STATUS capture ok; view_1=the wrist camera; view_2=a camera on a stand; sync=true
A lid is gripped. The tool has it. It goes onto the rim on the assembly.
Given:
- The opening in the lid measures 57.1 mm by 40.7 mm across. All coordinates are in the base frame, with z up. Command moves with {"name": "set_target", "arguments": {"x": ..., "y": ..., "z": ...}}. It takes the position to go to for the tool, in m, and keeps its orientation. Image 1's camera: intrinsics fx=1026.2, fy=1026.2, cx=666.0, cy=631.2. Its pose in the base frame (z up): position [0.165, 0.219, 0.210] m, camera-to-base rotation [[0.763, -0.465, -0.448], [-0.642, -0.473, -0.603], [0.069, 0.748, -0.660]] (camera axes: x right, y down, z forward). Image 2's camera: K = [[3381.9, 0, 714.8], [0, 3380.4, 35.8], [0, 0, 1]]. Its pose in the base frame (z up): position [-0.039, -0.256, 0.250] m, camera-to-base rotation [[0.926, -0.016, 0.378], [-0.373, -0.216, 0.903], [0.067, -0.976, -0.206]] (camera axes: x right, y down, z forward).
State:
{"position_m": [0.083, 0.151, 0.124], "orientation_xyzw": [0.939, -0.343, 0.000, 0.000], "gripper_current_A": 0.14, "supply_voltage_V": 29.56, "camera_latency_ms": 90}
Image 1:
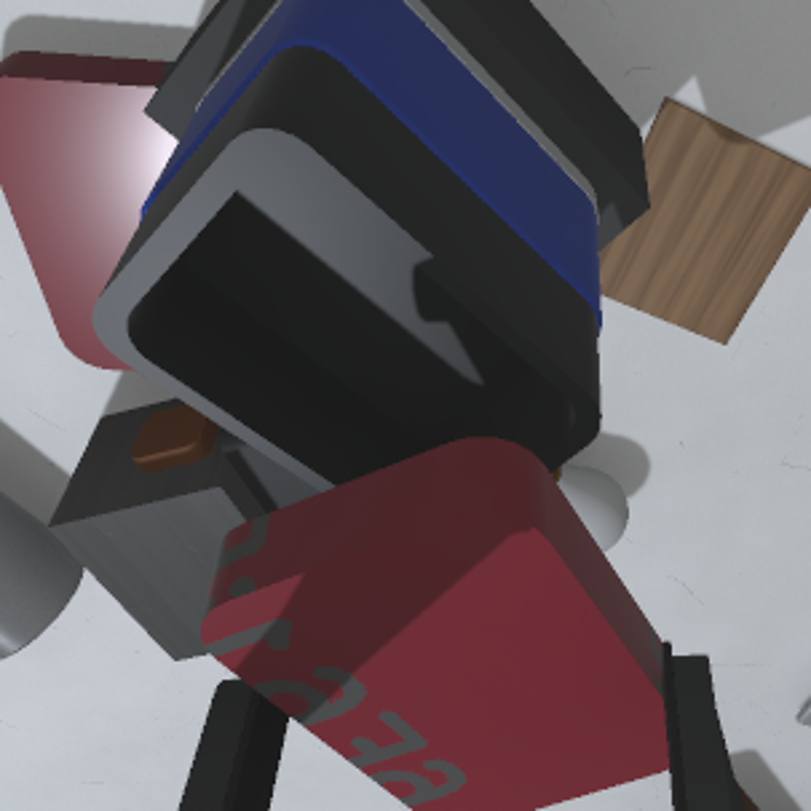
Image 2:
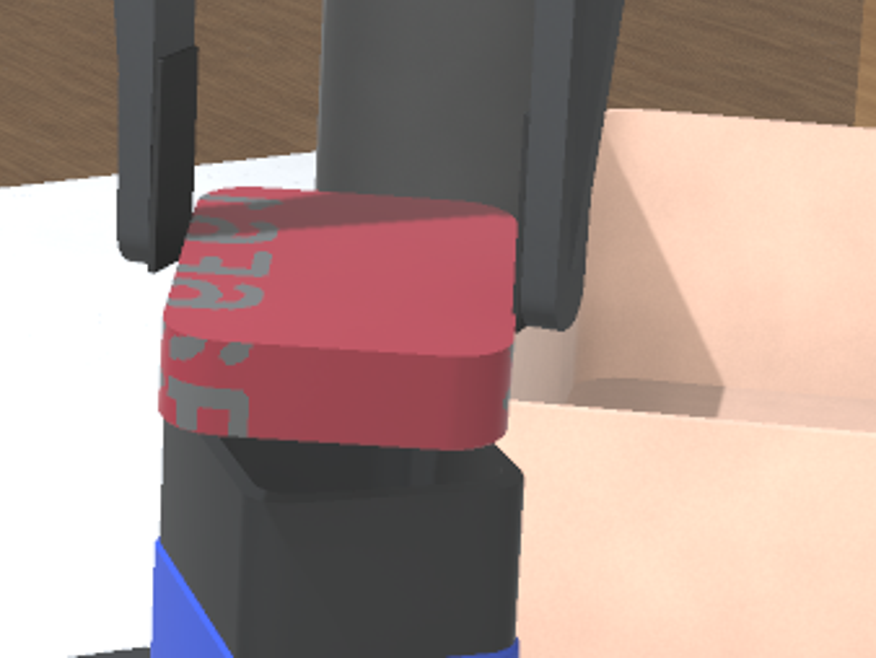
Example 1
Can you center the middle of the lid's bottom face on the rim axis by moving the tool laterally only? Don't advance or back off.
{"name": "set_target", "arguments": {"x": 0.091, "y": 0.179, "z": 0.124}}
